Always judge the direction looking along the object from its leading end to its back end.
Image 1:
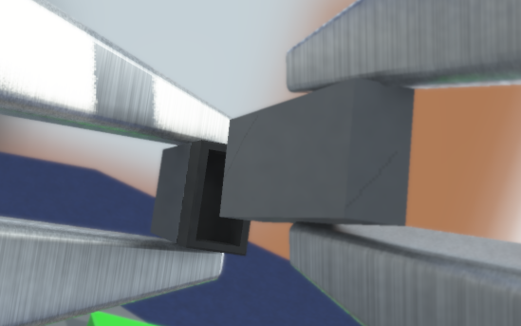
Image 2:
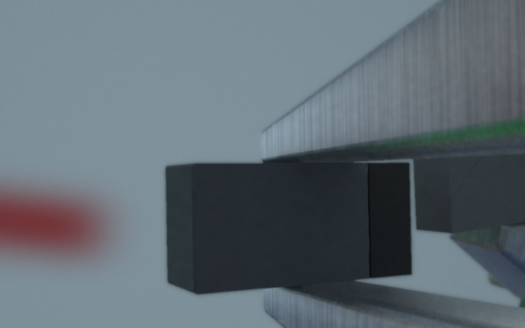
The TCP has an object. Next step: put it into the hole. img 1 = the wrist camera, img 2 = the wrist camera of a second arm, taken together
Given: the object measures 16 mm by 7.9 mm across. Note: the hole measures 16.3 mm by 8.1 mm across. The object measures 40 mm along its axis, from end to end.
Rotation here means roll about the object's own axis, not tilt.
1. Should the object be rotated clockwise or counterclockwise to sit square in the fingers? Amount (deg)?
clockwise, 10 deg
